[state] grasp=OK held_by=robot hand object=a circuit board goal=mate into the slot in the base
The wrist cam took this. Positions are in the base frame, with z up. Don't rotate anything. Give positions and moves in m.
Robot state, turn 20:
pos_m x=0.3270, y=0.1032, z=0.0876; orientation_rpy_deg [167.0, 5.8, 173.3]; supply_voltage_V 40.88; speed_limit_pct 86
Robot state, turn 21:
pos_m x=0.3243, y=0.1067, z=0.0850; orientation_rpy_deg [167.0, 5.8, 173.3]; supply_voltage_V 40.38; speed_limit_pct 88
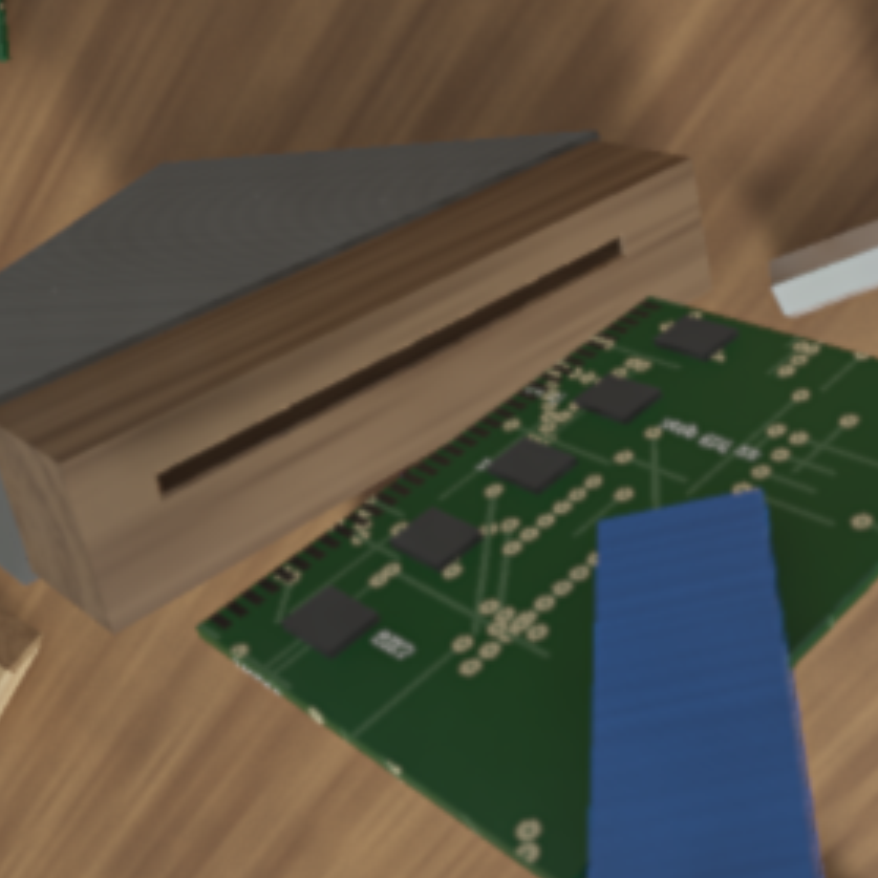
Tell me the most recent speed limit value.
88%
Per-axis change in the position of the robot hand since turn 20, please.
x=-0.0027, y=0.0035, z=-0.0026
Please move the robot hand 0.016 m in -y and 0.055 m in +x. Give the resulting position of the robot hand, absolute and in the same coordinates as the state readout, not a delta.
x=0.3793, y=0.0907, z=0.0850
